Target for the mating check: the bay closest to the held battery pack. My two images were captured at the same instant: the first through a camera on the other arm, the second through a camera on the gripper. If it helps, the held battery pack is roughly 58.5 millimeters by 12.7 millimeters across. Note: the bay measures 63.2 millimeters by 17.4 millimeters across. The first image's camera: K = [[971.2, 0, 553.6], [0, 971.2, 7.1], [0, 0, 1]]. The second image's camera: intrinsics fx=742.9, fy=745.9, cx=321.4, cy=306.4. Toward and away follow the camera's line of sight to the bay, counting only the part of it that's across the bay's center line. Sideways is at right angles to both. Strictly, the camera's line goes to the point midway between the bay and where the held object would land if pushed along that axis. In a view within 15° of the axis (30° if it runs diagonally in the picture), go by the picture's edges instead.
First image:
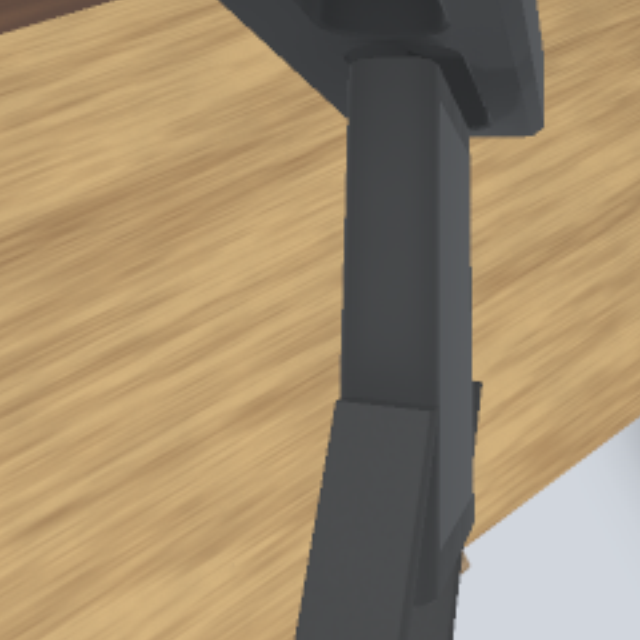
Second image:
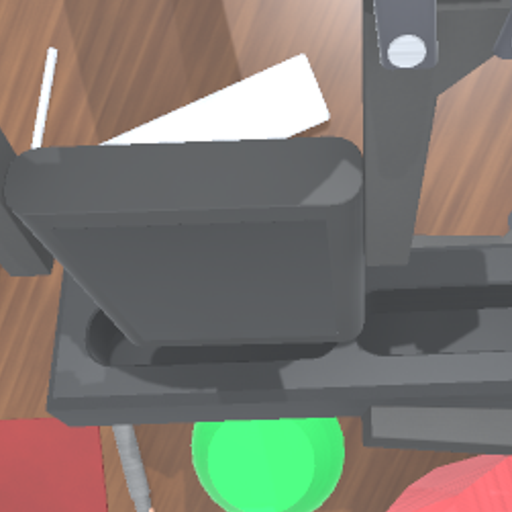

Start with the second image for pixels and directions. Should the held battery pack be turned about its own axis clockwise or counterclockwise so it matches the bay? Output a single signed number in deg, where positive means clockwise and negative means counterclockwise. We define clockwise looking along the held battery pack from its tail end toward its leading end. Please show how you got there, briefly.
Across its leading end, its midline runs from (126, 323) to (363, 316)
Matched to the bay, that would run from (126, 325) to (363, 315)
So it's rolled about 1° clockwise
Answer: -1
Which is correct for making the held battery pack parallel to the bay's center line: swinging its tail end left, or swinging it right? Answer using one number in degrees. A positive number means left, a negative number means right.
-1
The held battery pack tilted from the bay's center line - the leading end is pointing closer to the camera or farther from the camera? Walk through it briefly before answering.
If it were straight, the held battery pack would be seen about 24° from end-on
It's seen about 22° from end-on
Its tail end leans 24 - 22 = 2° closer to the camera, so its leading end points farther from the camera
Answer: Farther
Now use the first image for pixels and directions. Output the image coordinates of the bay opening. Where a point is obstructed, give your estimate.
(428, 95)
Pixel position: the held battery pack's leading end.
(418, 103)
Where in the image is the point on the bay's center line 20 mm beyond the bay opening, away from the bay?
(424, 210)
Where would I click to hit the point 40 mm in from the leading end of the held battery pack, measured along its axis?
(416, 358)
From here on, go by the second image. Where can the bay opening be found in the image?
(212, 328)
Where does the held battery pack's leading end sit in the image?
(244, 320)
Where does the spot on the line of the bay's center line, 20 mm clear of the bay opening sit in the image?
(196, 295)
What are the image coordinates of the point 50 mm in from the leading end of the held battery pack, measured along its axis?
(203, 224)
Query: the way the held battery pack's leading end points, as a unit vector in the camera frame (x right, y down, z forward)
[0.05, 0.36, 0.93]
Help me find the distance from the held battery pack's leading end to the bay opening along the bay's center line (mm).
3.4 mm
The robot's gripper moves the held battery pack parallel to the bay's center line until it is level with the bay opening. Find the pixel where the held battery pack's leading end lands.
(246, 325)
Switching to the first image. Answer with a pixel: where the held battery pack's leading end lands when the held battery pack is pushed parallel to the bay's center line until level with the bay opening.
(418, 83)
